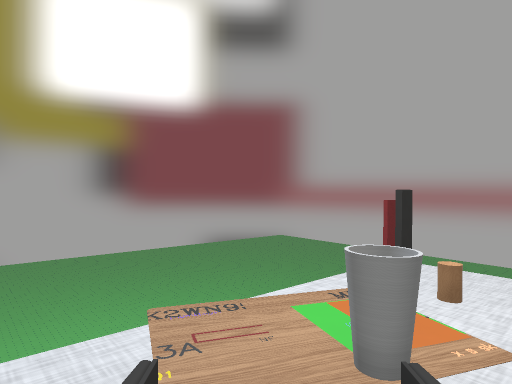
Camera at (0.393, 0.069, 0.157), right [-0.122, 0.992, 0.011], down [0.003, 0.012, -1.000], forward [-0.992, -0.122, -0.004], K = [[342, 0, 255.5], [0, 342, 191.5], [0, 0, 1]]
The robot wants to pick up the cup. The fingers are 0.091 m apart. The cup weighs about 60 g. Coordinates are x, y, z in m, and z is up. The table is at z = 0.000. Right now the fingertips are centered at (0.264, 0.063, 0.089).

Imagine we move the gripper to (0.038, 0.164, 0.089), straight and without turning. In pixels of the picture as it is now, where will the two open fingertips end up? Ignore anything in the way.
(347, 260) and (438, 261)

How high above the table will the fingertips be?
0.089 m

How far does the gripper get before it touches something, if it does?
About 0.230 m
